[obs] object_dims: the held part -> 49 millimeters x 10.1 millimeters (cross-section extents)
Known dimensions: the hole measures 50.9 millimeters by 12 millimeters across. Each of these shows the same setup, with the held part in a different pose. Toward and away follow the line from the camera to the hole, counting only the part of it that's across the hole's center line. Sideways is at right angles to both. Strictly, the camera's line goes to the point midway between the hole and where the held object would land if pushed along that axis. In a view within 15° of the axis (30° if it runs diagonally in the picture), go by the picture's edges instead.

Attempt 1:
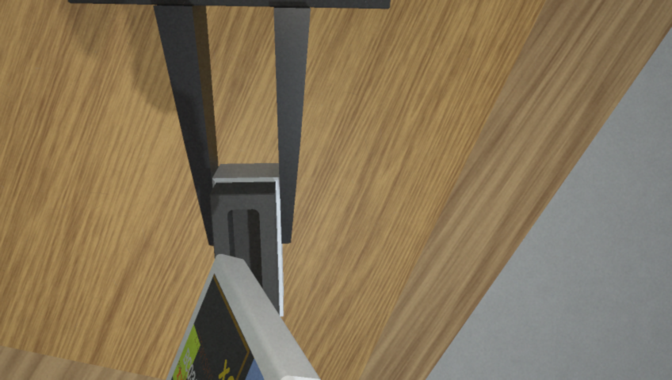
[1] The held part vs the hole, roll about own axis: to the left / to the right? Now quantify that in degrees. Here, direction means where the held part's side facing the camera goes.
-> right, 25°
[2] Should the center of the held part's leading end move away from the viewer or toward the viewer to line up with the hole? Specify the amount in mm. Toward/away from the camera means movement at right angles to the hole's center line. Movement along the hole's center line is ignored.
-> toward, 5.6 mm
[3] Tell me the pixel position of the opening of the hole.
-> (246,269)
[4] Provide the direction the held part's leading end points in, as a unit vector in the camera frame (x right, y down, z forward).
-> [-0.42, -0.27, 0.86]

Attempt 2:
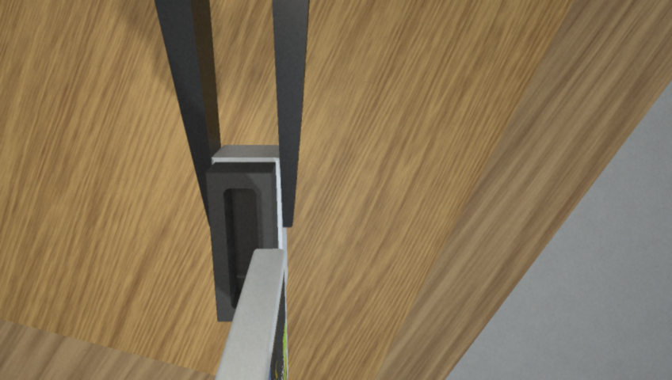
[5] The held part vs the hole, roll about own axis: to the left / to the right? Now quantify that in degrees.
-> 0°
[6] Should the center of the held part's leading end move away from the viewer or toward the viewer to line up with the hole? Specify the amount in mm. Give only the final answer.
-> toward, 6.8 mm
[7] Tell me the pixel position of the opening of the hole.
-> (243,251)
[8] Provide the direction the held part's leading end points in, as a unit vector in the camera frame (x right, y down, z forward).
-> [-0.03, -0.31, 0.95]

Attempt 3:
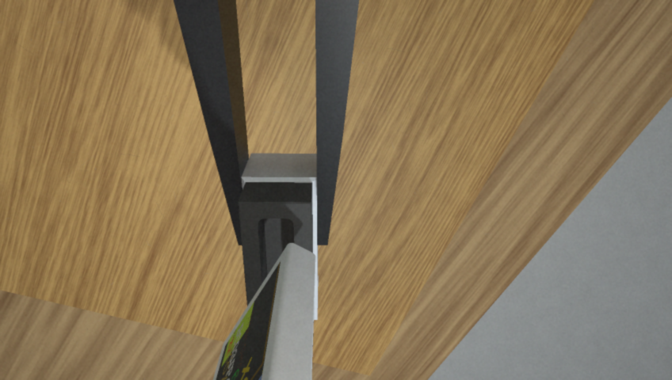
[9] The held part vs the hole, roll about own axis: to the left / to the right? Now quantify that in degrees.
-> right, 31°
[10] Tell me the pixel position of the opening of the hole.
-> (278,281)
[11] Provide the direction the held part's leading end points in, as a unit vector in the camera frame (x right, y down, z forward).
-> [-0.02, -0.41, 0.91]

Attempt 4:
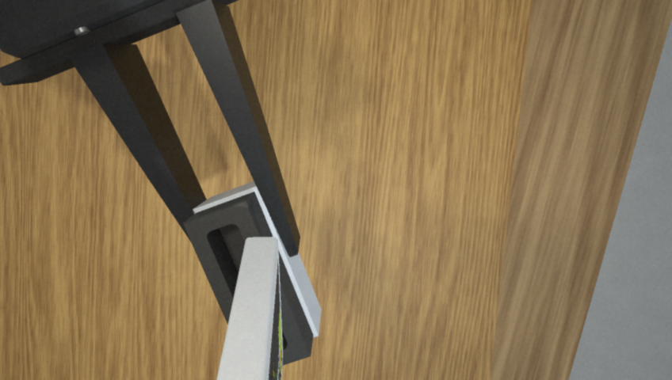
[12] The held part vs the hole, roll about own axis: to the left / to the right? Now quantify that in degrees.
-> right, 21°
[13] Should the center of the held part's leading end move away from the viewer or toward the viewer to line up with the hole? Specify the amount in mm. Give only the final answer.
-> away, 5.5 mm
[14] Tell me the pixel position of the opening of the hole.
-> (248,291)
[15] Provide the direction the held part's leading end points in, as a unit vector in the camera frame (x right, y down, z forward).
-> [-0.07, -0.43, 0.90]
